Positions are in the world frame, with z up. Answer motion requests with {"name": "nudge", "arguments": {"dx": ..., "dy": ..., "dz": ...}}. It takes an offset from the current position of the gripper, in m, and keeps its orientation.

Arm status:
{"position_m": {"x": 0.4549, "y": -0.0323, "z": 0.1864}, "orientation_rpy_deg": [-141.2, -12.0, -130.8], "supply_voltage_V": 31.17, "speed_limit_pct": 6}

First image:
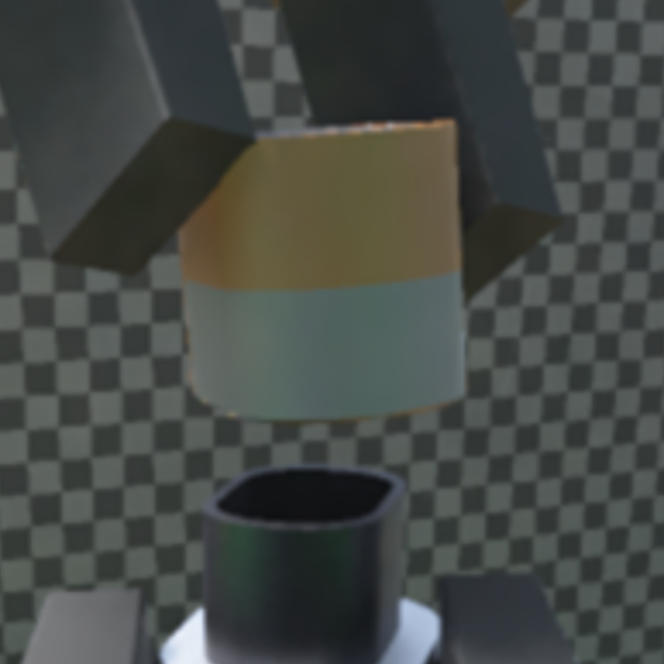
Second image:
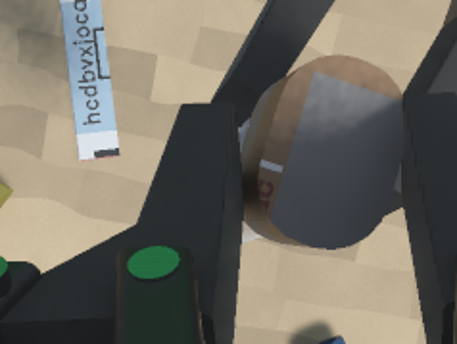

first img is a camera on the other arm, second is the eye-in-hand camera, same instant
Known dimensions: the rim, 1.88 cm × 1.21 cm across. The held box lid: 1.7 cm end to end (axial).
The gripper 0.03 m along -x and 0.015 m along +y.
{"name": "nudge", "arguments": {"dx": -0.0300, "dy": 0.0150, "dz": 0.0000}}
